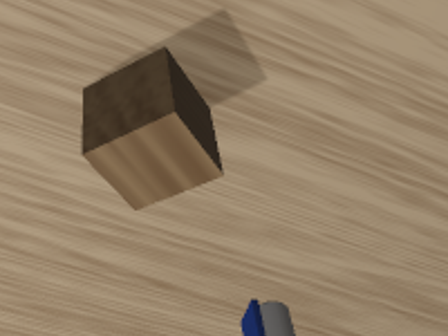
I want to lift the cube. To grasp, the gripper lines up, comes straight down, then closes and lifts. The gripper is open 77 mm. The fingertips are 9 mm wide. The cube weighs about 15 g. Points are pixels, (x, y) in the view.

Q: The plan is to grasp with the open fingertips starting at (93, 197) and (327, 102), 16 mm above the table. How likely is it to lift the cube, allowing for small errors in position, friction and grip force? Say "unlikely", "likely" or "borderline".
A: borderline
